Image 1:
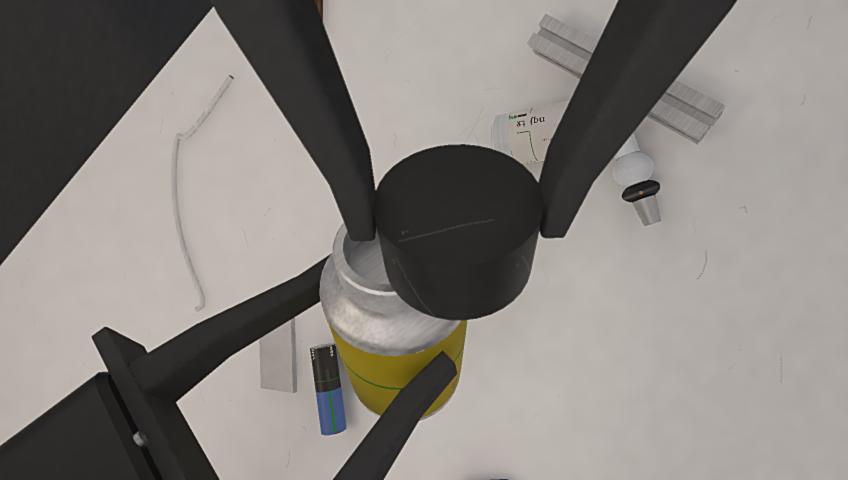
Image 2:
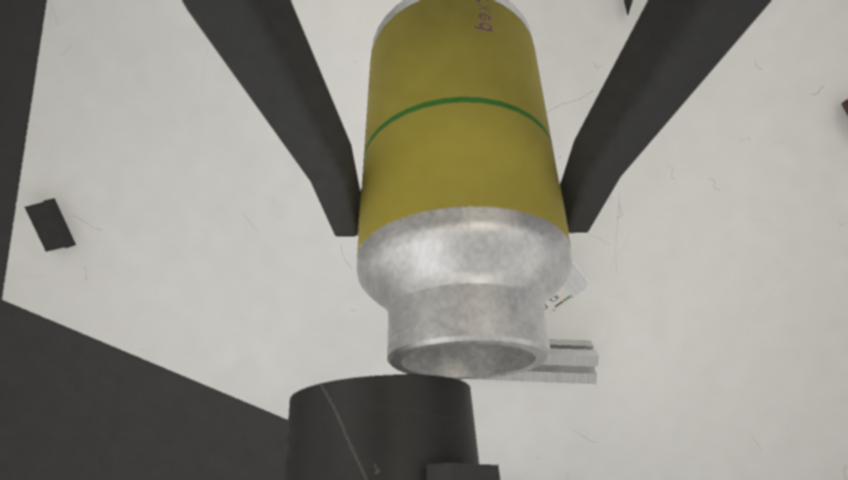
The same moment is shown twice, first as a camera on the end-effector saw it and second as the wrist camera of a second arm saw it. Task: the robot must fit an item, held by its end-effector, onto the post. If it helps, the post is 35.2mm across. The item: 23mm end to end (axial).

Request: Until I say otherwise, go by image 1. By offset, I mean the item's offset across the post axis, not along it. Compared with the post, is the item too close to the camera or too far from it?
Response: Too close

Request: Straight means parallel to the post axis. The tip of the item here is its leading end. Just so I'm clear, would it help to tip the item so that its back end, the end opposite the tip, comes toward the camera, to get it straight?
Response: Yes

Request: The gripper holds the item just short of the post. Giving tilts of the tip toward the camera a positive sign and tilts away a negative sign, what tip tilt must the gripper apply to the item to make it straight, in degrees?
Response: -2.5°

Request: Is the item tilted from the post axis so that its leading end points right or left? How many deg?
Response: 2.6 deg right

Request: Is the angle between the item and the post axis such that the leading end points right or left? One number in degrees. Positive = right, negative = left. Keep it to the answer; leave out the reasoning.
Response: 2.6
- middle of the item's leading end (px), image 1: [457, 257]
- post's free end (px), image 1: [391, 243]
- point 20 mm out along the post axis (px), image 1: [386, 197]
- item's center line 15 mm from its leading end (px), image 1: [457, 220]
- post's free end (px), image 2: [468, 362]
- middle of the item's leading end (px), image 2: [382, 395]
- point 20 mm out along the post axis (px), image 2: [473, 465]
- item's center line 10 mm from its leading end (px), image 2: [383, 442]
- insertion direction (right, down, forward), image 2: [-0.01, -0.88, 0.48]
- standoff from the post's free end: 5.0 mm
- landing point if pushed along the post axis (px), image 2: [382, 372]
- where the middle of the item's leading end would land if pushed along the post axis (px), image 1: [456, 267]

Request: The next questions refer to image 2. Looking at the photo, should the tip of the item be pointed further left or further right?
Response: It should be pointed further right.

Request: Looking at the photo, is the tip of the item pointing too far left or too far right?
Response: It's pointing too far left.
